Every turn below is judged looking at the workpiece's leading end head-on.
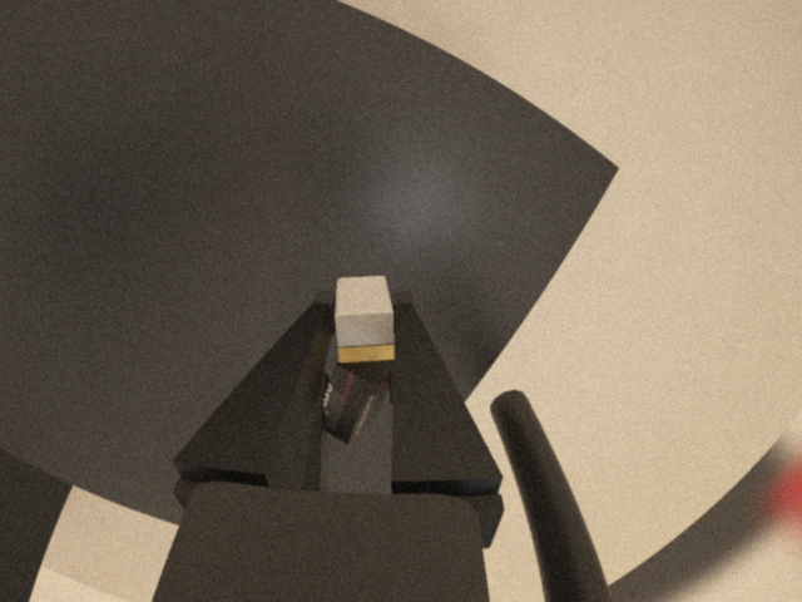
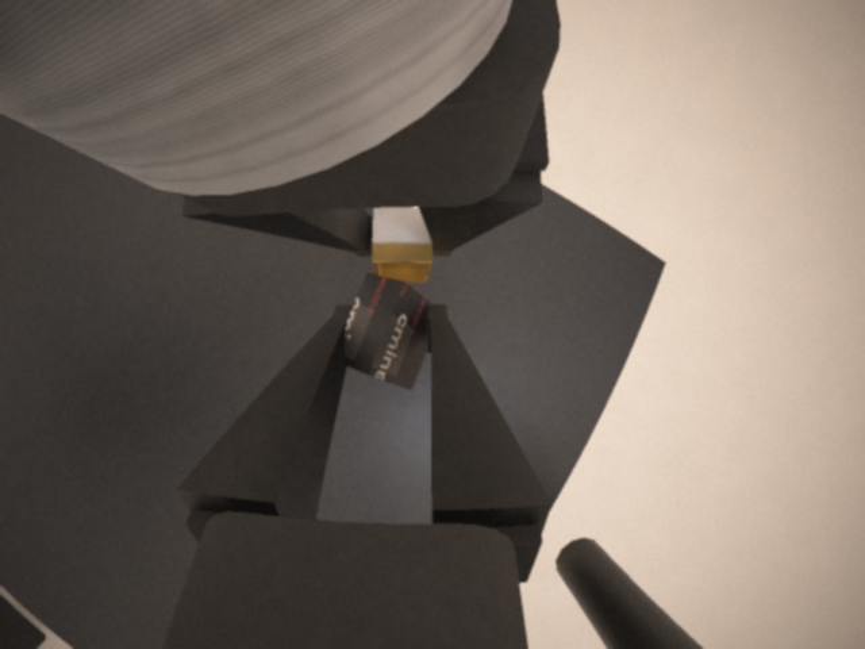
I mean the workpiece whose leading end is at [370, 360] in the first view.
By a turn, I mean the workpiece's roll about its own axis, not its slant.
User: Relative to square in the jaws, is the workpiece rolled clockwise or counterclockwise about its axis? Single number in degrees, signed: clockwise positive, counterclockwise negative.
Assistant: 26
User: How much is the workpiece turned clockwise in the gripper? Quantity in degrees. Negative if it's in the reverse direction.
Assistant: 26
